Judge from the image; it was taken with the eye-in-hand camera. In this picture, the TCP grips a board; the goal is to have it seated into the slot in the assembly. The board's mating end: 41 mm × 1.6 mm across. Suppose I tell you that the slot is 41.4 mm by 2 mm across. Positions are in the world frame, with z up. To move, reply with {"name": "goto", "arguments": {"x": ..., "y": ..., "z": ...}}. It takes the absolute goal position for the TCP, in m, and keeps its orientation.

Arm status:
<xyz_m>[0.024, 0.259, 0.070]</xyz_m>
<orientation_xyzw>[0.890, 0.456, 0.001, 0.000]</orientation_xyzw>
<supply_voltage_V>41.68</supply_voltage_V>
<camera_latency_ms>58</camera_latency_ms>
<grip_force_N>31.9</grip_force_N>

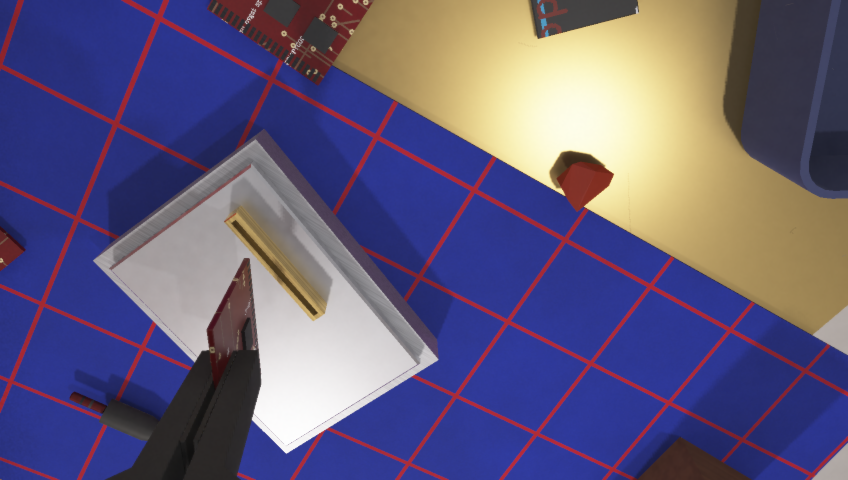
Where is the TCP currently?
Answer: [0.024, 0.259, 0.070]
